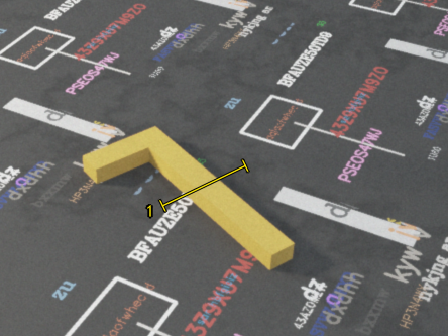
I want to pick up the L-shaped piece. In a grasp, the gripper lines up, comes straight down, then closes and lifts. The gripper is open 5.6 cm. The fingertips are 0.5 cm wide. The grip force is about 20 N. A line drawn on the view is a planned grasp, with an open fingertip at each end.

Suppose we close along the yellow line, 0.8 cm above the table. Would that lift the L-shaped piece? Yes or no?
Yes
